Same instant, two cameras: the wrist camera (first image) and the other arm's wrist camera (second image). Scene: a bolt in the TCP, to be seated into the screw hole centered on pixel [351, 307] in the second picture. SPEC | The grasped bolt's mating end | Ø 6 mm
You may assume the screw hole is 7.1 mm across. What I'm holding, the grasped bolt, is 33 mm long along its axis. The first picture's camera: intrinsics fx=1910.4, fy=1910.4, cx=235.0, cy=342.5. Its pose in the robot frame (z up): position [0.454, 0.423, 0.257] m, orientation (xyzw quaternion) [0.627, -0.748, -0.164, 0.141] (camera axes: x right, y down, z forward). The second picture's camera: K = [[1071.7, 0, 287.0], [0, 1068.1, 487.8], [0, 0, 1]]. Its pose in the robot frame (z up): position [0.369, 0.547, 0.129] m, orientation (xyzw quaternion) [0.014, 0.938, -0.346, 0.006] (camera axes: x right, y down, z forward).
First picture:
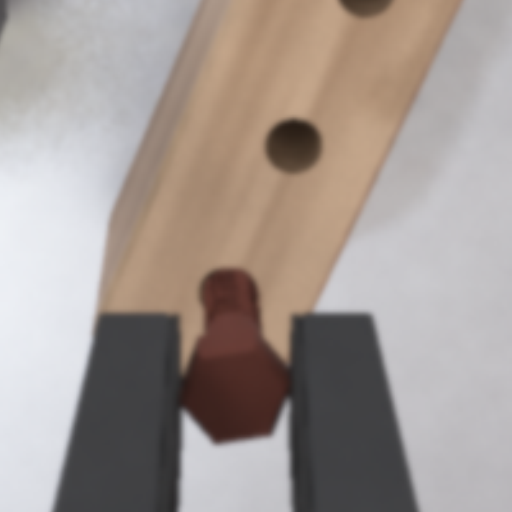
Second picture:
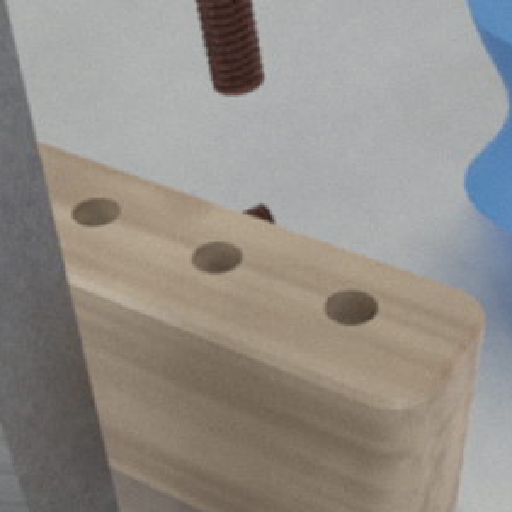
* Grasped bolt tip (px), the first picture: (231, 292)
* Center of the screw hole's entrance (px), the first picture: (226, 293)
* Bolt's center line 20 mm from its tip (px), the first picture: (233, 351)
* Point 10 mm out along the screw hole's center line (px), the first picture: (226, 326)
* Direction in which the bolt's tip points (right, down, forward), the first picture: [-0.01, -0.31, 0.95]
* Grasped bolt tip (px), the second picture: (238, 83)
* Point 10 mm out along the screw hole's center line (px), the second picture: (353, 244)
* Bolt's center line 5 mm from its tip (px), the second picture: (230, 39)
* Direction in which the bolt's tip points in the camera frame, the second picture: [0.13, 0.66, 0.74]
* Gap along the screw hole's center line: 30.0 mm
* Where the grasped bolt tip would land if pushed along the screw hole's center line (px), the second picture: (251, 296)
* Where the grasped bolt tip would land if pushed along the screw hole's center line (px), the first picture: (230, 194)
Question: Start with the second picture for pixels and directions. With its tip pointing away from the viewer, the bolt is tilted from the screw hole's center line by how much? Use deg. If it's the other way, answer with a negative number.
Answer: -2
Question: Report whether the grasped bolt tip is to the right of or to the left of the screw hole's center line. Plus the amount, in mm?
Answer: Left, 13.0 mm
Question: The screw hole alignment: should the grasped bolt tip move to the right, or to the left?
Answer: Right
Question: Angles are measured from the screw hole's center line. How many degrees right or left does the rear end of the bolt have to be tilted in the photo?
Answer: 7° right.
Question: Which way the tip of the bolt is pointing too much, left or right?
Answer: It points too much to the right.
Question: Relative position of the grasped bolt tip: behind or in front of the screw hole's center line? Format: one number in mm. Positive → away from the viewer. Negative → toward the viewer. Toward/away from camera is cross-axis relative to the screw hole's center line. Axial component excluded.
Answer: 2.5
